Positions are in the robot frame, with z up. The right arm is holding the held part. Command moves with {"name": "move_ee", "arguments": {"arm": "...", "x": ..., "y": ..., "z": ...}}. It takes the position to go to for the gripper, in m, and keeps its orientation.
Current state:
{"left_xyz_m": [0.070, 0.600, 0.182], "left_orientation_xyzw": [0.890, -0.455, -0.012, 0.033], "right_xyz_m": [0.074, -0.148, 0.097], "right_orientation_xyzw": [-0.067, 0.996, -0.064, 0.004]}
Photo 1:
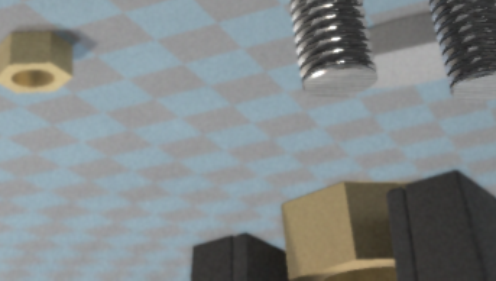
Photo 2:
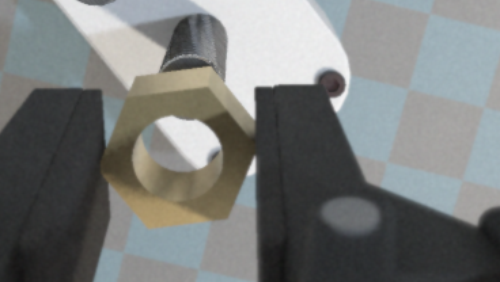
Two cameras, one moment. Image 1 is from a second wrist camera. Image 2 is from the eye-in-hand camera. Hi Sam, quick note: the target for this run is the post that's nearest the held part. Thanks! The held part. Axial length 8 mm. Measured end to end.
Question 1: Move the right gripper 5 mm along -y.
{"name": "move_ee", "arguments": {"arm": "right", "x": 0.074, "y": -0.153, "z": 0.097}}
